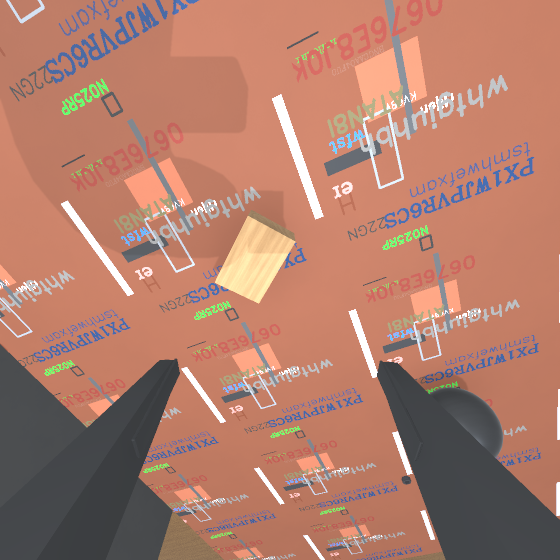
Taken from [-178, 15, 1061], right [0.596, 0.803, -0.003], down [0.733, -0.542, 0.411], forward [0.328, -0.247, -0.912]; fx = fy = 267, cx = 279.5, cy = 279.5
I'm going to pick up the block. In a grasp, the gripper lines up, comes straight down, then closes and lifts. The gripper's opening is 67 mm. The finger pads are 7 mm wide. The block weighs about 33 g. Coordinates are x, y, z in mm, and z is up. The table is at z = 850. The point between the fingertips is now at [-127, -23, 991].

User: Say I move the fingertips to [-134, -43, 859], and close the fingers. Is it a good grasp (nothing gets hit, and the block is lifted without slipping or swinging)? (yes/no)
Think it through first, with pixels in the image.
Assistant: Open fingertips: [212, 255] and [296, 256]
Their height above the table: 9 mm
Way in: clear.
The fingers overlap it by 16 mm from their tips.
Width at the pads: 48 mm
Once gripped, the pads press on it about 20° from head-on.
Weight: about 33 g
Center of mass: [255, 257], 0 mm horizontally from the middle of where it's gripped
The pads can hold that.
Answer: yes

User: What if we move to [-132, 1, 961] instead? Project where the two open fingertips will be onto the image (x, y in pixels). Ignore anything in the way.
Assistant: [238, 279] and [402, 281]

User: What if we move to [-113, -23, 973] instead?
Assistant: [218, 356] and [379, 357]

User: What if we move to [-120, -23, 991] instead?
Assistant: [193, 379] and [387, 381]

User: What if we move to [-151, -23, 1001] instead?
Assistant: [103, 338] and [349, 341]

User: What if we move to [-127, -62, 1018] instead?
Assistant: [46, 499] and [287, 501]

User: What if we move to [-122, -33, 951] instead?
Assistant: [201, 323] and [338, 324]

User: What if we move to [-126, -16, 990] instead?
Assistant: [198, 357] and [399, 359]

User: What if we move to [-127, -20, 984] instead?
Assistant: [193, 346] and [380, 348]
